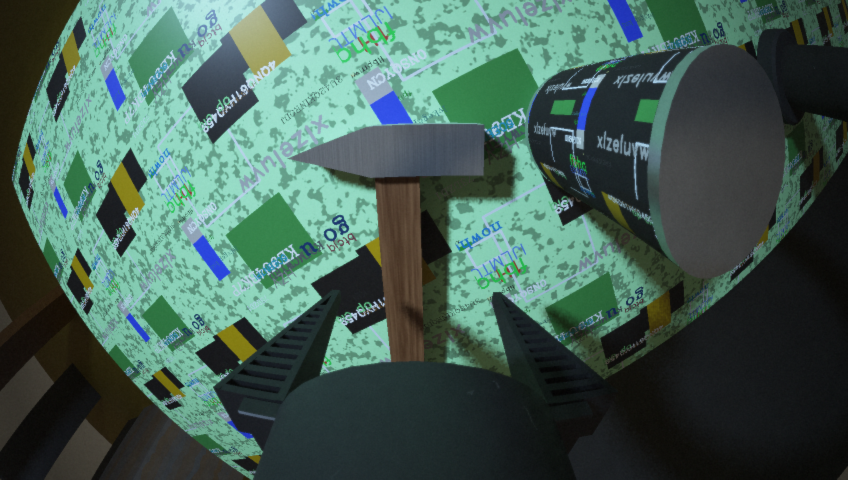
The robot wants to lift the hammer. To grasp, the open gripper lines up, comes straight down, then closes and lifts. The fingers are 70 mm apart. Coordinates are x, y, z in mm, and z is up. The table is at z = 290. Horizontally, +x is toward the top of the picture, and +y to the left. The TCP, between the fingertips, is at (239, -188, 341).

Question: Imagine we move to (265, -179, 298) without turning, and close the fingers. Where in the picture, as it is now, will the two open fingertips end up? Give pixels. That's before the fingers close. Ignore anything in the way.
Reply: (336, 212) and (462, 213)

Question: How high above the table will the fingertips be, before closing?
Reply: 8 mm

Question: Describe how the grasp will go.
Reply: It's held firmly, and lifts cleanly.

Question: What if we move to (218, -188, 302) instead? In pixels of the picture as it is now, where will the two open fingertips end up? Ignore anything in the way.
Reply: (358, 290) and (475, 292)

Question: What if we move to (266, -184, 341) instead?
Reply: (324, 240) and (488, 242)

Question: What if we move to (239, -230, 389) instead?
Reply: (437, 372) and (619, 357)

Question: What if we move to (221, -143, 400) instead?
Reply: (212, 405) and (386, 432)

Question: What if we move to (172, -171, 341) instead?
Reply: (329, 388) and (449, 393)

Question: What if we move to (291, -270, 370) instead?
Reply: (558, 203) and (697, 214)

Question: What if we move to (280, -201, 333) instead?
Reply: (363, 203) and (524, 207)

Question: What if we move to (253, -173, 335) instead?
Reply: (307, 261) and (458, 264)
